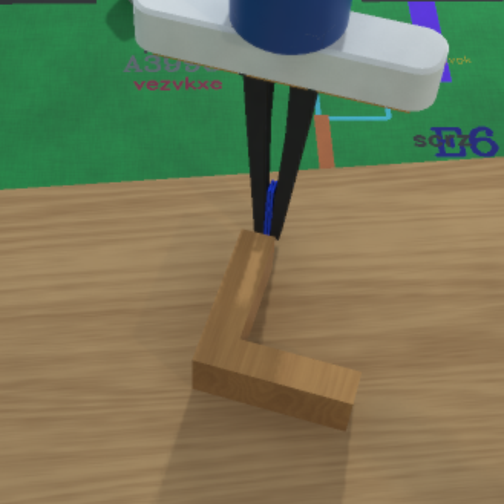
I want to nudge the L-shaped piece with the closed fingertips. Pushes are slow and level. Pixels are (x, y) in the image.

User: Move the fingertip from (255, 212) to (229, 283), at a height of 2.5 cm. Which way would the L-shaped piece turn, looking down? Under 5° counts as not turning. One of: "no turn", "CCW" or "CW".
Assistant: CCW
